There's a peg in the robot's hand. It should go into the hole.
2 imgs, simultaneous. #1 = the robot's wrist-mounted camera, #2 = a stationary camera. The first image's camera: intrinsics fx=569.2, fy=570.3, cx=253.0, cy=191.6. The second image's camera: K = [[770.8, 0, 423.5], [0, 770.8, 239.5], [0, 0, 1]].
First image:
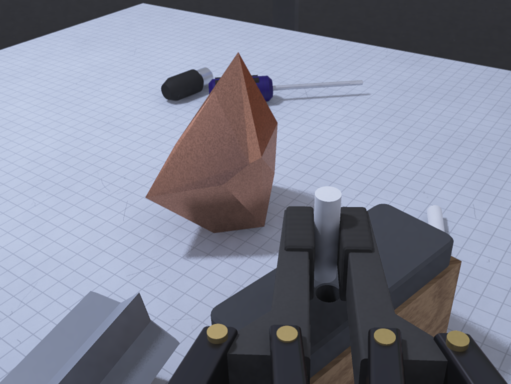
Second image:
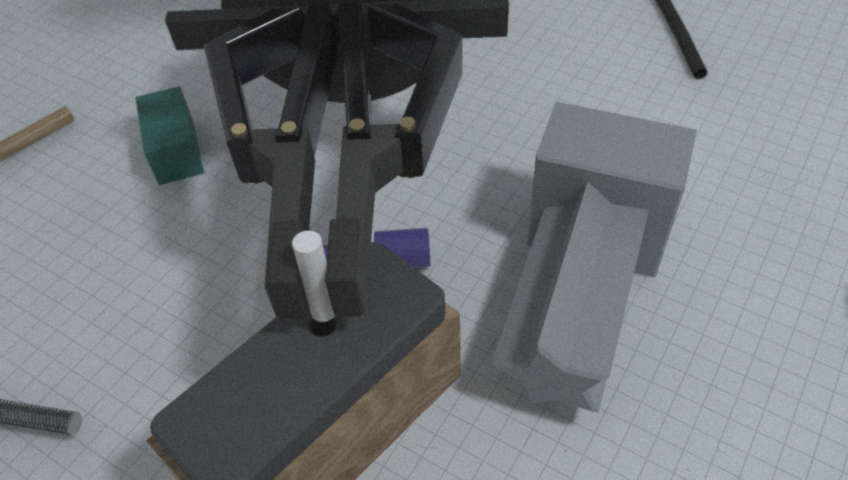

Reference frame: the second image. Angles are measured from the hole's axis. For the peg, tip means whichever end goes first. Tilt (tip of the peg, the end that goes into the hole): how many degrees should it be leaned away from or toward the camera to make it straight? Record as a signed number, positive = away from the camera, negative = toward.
2°
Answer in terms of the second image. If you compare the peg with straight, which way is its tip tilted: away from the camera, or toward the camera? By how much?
Toward the camera, 2 degrees
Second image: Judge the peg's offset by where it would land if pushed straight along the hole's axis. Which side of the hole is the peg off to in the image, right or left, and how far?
Right, 1.4 mm
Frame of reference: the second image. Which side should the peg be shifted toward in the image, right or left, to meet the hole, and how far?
Left, 1.4 mm
